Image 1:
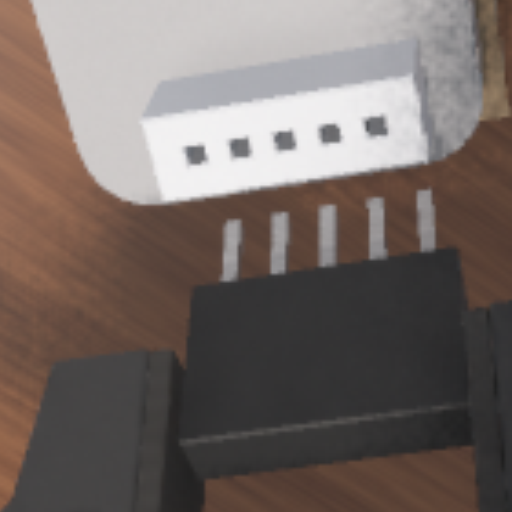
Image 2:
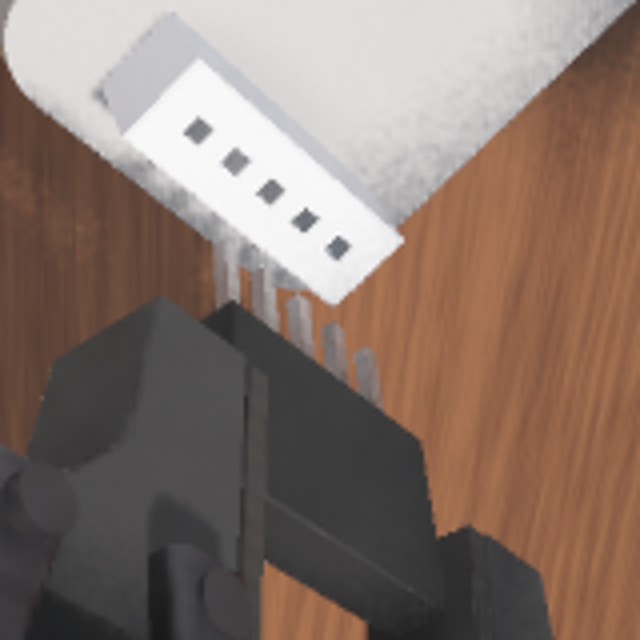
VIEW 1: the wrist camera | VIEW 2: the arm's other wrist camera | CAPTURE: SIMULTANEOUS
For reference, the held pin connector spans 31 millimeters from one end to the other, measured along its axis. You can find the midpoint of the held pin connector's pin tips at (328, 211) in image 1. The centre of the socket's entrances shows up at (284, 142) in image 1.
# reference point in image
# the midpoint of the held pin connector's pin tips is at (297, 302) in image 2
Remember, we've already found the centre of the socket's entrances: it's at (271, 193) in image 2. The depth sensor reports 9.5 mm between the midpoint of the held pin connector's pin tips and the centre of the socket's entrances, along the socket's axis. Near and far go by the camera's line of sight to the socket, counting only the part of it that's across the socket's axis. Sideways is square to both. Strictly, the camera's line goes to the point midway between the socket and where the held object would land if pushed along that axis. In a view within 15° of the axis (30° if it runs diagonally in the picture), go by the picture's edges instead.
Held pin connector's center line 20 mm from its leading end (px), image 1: (329, 355)
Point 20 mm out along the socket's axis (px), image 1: (263, 225)
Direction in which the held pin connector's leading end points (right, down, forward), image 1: [0.01, -0.72, 0.69]
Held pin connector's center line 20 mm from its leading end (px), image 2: (314, 466)
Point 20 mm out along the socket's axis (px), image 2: (330, 301)
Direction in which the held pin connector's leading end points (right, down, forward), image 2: [-0.07, -0.75, 0.66]
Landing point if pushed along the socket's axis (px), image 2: (271, 251)
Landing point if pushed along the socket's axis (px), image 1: (335, 172)

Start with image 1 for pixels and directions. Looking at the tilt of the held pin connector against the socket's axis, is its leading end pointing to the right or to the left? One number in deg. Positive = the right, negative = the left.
-7

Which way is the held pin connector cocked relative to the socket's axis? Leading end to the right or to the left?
Left

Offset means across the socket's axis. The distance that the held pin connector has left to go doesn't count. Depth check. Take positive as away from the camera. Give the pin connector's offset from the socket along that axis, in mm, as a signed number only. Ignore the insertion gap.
+2.3

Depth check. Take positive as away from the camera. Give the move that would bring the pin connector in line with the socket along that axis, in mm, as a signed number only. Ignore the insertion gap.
-2.3

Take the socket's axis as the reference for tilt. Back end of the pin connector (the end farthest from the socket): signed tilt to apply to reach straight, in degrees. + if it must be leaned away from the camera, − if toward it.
-15°

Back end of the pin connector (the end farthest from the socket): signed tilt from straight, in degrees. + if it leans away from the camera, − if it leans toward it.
15°

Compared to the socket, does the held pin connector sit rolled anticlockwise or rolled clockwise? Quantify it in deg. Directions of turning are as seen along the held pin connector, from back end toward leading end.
0 degrees

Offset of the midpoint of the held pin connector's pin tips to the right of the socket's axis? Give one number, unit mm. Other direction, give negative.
6.2

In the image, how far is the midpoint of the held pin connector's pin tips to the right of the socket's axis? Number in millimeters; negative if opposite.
6.2

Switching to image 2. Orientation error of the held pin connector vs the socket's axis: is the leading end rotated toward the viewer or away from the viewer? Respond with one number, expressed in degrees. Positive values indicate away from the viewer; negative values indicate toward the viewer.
-7

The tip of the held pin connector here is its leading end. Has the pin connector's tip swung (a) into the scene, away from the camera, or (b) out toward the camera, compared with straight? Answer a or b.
b
